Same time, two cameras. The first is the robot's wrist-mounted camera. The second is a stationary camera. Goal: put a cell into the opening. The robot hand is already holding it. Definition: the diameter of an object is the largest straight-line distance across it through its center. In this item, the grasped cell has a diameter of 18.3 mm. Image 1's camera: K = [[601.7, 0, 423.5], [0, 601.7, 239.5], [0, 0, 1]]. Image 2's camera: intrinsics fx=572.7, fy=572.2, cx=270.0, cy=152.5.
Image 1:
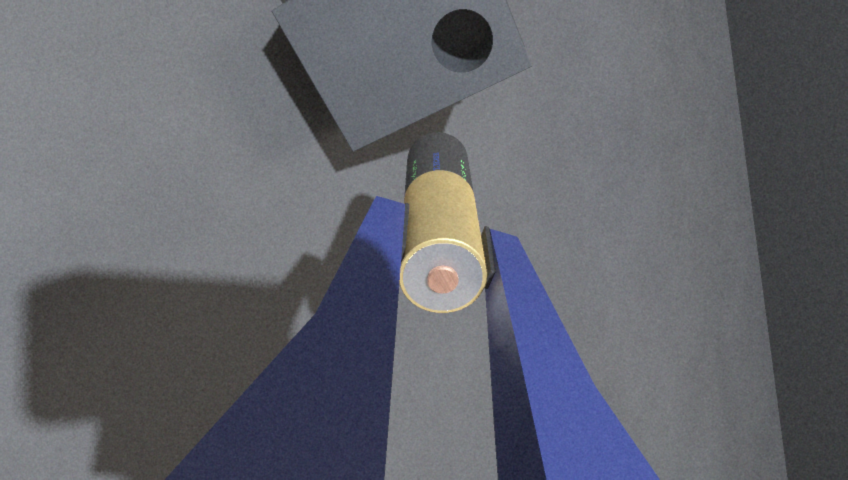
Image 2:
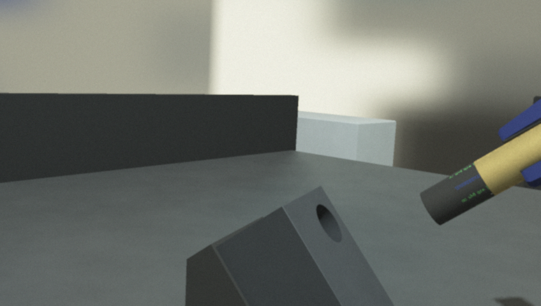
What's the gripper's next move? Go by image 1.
Move the cell 8 mm right and 27 mm up in the image. Then slide it straight in.
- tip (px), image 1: (437, 160)
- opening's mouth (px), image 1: (462, 41)
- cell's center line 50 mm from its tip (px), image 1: (441, 242)
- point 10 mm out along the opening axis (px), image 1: (463, 47)
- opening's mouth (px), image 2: (329, 223)
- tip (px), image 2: (430, 209)
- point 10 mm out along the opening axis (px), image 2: (346, 213)
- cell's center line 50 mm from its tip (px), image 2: (526, 155)
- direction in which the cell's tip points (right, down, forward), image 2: [-0.77, 0.52, 0.37]
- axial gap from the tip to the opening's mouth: 41 mm
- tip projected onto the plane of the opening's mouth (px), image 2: (360, 246)
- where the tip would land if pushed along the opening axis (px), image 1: (436, 119)
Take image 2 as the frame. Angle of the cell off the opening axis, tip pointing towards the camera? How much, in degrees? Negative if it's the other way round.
0.5
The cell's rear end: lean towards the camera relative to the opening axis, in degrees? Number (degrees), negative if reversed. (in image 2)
-0.5
